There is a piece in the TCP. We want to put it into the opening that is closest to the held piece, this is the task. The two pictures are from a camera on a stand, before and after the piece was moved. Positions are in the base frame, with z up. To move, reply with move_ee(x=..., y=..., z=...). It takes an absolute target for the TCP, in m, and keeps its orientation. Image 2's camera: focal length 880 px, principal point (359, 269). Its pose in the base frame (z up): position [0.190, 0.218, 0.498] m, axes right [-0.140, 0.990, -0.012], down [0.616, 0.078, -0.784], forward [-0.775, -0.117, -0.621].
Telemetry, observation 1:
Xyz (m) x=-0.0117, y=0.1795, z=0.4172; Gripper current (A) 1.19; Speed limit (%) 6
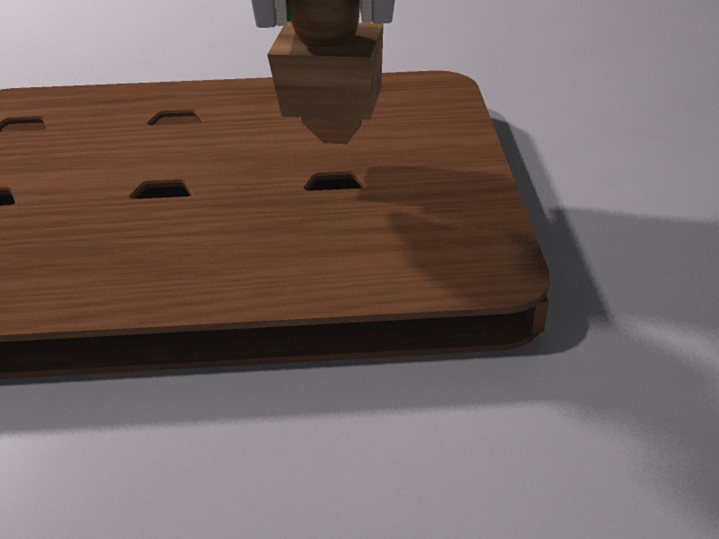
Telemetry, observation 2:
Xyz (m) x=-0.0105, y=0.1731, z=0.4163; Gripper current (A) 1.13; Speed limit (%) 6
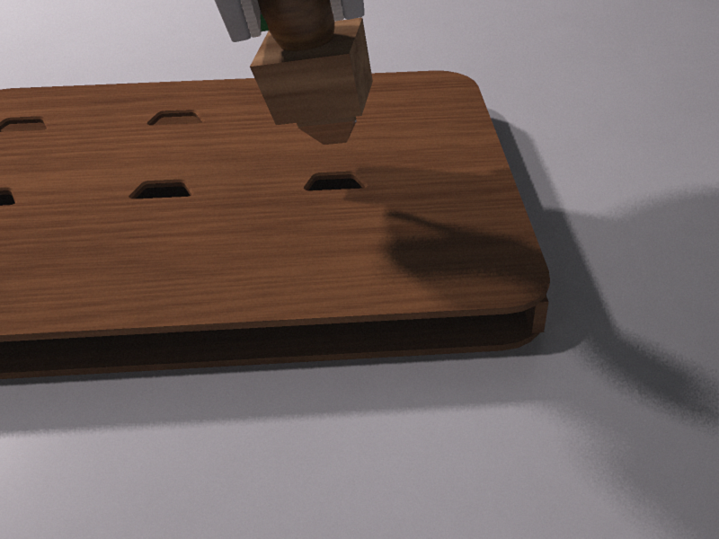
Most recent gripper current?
1.13 A
